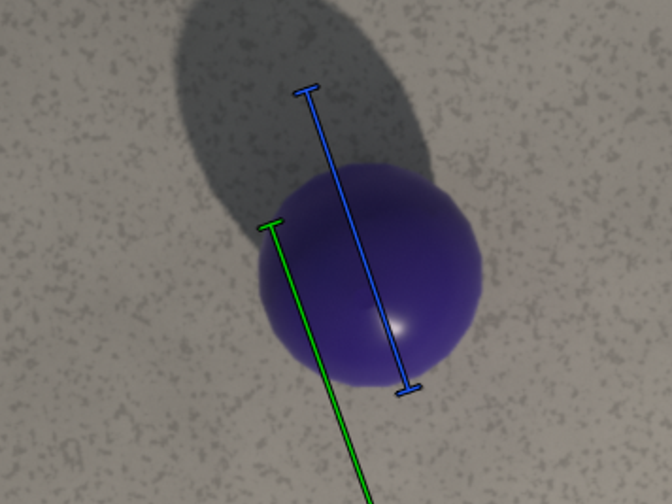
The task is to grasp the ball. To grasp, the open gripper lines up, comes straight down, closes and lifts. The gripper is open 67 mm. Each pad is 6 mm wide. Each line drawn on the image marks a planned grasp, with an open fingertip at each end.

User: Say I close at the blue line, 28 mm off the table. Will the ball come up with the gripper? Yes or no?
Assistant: Yes
